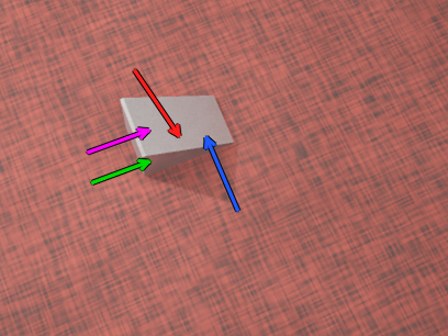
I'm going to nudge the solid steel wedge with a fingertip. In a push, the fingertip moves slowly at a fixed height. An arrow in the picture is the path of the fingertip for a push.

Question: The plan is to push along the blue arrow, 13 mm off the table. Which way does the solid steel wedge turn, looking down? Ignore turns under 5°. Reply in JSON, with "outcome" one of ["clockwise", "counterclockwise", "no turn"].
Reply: {"outcome": "counterclockwise"}
